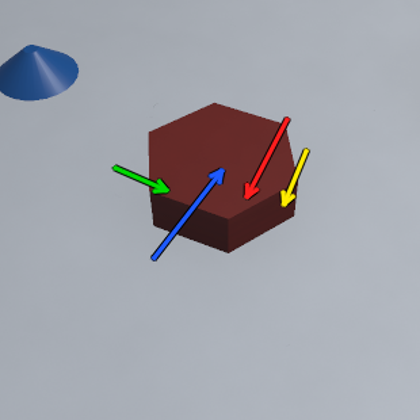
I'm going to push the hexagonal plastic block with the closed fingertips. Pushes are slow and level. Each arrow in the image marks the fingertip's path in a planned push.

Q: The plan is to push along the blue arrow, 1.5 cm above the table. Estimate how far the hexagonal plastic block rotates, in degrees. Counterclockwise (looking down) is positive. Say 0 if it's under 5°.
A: 0
